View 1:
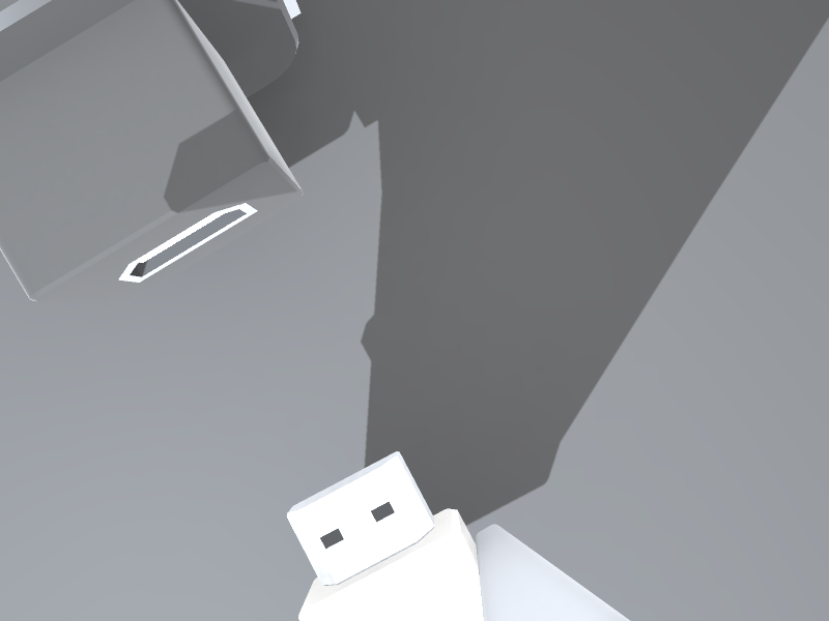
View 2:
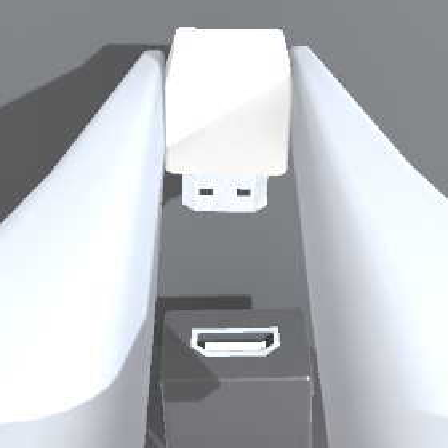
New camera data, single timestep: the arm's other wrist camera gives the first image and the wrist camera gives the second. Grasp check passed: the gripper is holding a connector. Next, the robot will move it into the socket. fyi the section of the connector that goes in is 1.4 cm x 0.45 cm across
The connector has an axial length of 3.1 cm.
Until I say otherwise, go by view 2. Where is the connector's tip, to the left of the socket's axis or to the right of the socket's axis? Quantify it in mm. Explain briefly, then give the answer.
Leading end at [224, 204], socket at [235, 342]
Gap along the axis ≈ 32.2 mm
Pushed straight in, it lands at [229, 342]
Its miss has a component of 6.1 px to the left
Scale that way ≈ 5.35 px/mm
Offset = 6.1 / 5.35 = 1.1 mm
Answer: left, 1.1 mm
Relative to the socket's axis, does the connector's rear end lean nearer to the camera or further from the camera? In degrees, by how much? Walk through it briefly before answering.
Leading end at [224, 204]
30 mm back along its center line: [229, 46]
If it were straight, that would be at [218, 45]
The difference has a component of 1.7 px nearer to the camera
At about 2.98 px/mm, that's 1.7 / 2.98 = 0.6 mm
Its rear end leans asin(0.6 / 30) = 1° that way, so its leading end points further from the camera
Answer: nearer, 1°
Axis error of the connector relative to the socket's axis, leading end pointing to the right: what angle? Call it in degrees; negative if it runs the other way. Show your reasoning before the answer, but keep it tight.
Leading end at [224, 204]
30 mm back along its center line: [229, 46]
If it were straight, that would be at [218, 45]
The difference has a component of 11.1 px to the right
At about 6.63 px/mm, that's 11.1 / 6.63 = 1.7 mm
Its rear end leans asin(1.7 / 30) = 3° that way, so its leading end points to the left
Answer: -3
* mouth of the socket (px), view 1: [185, 242]
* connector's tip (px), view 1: [342, 483]
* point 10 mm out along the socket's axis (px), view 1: [231, 318]
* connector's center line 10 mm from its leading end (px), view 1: [383, 564]
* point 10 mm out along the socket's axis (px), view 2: [234, 302]
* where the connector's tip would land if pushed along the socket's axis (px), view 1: [194, 237]
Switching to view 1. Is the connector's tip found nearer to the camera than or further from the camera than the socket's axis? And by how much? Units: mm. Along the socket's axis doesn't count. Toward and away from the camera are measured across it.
nearer, 0.3 mm
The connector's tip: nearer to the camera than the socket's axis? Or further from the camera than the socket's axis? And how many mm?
nearer, 0.3 mm
